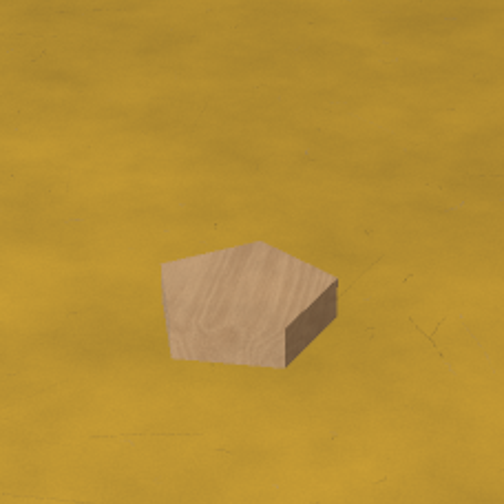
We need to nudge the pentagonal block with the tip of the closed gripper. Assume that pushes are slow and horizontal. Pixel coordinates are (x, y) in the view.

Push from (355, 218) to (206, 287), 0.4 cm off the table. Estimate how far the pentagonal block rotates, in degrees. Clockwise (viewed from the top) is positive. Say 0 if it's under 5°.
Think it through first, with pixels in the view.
In the view, it goes mostly left.
The center of mass is at (243, 304). Projected to the push's height, it's at (243, 312).
The push's line passes above the center of mass.
Pushing left, above the center of mass, turns it counterclockwise.
Answer: -25
